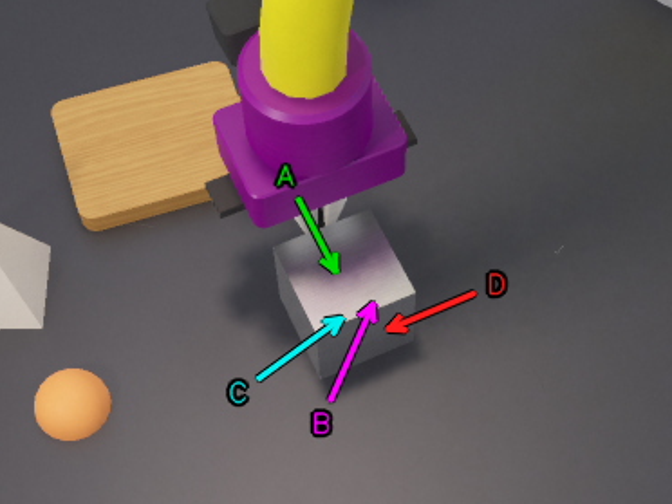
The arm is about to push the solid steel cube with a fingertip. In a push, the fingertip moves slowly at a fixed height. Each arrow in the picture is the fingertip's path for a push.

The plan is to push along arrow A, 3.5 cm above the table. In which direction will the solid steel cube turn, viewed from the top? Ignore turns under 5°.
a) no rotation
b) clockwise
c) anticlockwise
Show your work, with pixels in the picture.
The push goes from (298, 199) to (335, 270).
In the picture, it goes mostly down.
The center of mass is at (345, 295). Projected to the push's height, it's at (344, 288).
The push's line passes through the center of mass.
Pushing down, through the center of mass, slides it with almost no turn.
Answer: a
